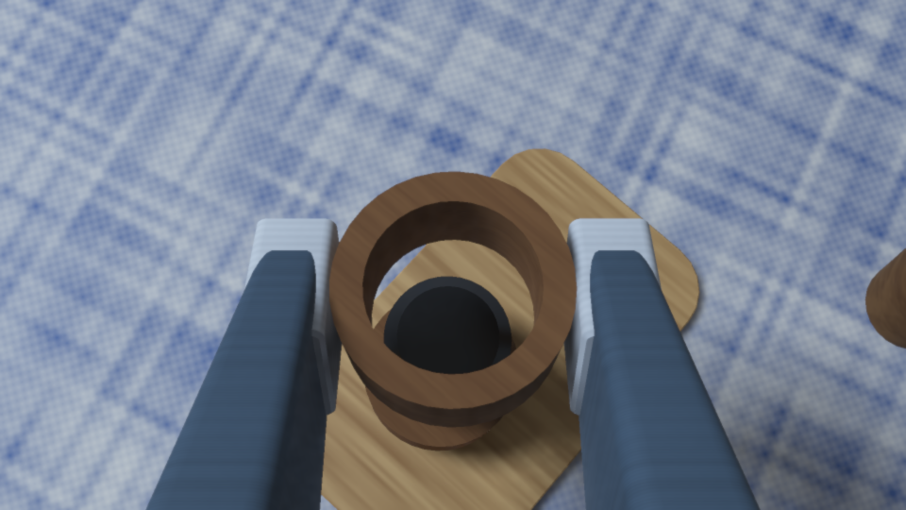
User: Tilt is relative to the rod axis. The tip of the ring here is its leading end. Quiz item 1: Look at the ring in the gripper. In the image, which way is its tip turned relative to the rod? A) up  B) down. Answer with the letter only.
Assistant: B
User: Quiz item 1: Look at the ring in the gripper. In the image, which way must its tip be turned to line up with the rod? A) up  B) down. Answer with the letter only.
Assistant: A
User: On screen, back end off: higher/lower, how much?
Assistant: Higher, 4.3°
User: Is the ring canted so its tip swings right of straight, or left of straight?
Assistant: Right
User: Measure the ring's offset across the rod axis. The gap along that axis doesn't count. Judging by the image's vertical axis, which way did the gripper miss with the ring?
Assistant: Down
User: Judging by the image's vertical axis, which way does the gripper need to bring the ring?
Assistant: Up
